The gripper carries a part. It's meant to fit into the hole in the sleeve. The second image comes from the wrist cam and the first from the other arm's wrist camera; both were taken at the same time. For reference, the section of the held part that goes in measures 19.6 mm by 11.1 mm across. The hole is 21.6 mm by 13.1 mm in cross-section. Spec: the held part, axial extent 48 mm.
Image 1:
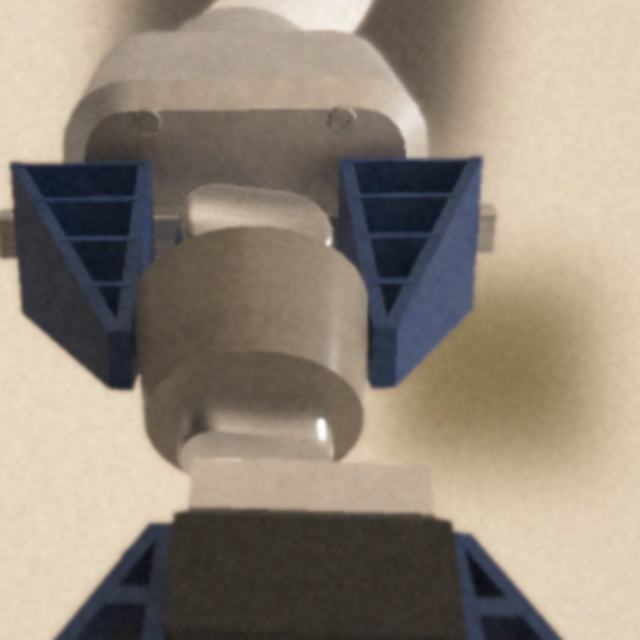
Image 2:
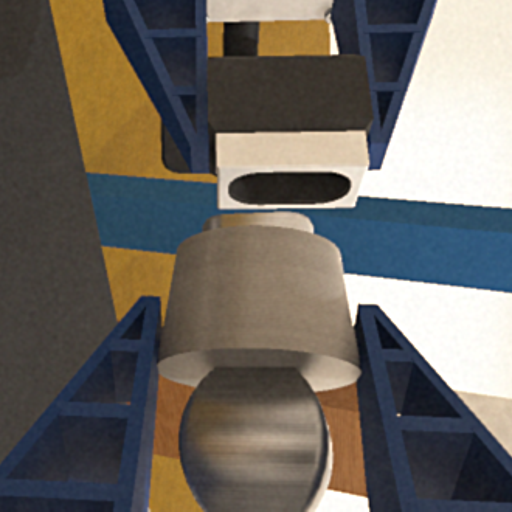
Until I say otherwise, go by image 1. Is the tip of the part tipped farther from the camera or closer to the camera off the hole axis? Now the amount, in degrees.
0 deg

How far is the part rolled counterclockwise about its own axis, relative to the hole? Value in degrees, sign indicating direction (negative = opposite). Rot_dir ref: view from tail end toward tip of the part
10

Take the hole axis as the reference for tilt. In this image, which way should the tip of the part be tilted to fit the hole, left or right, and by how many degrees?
Left, 3 degrees

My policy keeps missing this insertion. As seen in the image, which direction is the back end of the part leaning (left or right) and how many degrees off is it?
Left, 3 degrees

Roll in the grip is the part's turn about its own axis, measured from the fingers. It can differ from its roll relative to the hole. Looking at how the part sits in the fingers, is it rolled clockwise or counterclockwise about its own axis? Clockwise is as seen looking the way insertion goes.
Counterclockwise

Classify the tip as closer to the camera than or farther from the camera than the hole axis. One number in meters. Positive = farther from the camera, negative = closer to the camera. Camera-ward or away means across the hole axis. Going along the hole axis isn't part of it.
0.0022

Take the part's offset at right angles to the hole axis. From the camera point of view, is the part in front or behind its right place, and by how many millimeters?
Behind, 2.2 mm
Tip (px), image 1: (254, 461)
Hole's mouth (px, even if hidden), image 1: (307, 506)
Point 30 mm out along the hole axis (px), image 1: (304, 322)
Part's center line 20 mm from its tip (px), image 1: (251, 342)
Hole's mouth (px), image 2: (289, 188)
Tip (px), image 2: (257, 224)
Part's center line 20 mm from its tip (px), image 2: (257, 337)
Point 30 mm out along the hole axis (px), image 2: (300, 352)
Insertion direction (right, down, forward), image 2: [0.00, -0.86, 0.51]
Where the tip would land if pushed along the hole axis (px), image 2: (255, 184)
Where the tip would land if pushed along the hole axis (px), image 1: (253, 515)

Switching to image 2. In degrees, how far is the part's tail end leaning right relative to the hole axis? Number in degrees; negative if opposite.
-3

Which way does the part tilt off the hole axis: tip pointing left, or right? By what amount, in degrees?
3 deg right
